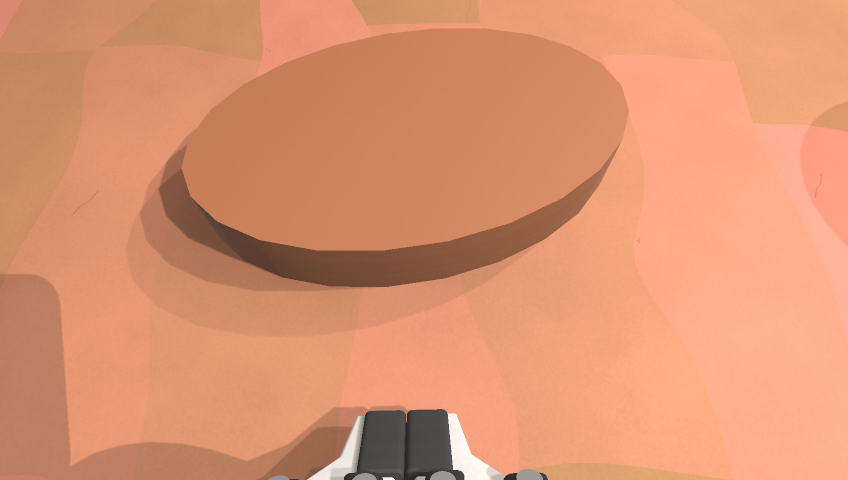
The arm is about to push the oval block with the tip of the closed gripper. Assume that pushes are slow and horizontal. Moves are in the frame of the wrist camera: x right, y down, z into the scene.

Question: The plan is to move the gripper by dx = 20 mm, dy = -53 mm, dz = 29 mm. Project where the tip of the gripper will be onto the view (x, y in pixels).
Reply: (482, 206)

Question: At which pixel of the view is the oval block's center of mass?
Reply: (413, 149)

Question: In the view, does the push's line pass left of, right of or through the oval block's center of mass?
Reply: Right of it

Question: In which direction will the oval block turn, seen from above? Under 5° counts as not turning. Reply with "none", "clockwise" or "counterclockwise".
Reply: counterclockwise
